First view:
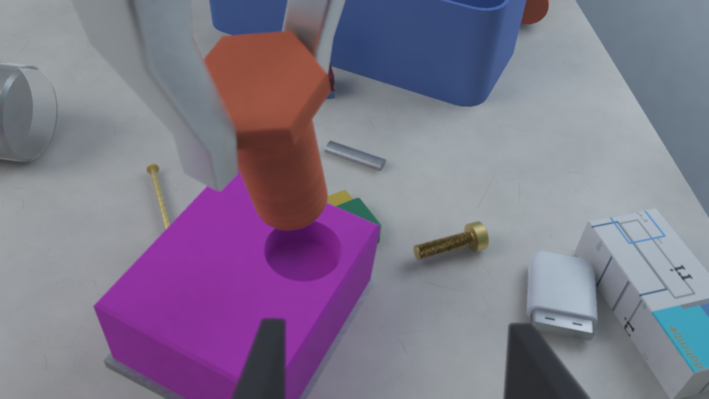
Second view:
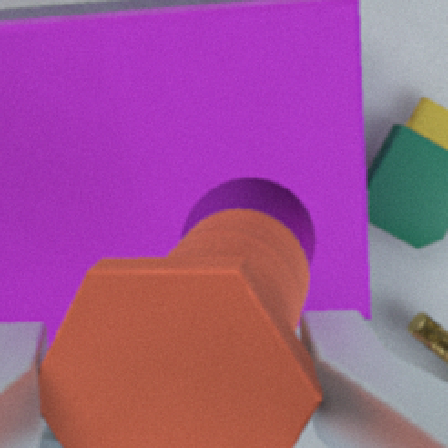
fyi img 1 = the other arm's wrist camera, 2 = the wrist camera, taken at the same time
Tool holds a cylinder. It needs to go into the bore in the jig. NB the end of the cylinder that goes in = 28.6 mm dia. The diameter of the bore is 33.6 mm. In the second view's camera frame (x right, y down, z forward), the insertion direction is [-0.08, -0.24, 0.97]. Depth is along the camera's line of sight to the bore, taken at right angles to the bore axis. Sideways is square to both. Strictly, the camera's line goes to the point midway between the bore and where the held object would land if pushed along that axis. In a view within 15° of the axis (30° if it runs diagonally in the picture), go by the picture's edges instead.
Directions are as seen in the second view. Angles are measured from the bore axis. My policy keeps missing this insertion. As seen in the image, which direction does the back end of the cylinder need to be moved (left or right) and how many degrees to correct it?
Right, 13.2 degrees
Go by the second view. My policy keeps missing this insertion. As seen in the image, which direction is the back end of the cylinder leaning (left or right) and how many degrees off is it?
Left, 13.2 degrees
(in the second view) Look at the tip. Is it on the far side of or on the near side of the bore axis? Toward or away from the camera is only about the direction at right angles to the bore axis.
Near side
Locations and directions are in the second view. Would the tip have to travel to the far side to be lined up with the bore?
Yes
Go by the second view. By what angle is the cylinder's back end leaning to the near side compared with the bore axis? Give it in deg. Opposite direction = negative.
7.8
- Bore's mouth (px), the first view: [303, 249]
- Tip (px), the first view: [290, 197]
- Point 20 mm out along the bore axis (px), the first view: [304, 219]
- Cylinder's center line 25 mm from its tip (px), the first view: [279, 161]
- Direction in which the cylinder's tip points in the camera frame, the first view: [0.07, 0.50, 0.86]
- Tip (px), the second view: [241, 275]
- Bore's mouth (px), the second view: [248, 244]
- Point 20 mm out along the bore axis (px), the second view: [259, 266]
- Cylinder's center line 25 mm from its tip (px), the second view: [220, 310]
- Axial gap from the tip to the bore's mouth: 36.8 mm
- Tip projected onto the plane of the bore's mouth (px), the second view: [223, 232]
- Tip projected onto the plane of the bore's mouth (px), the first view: [289, 255]
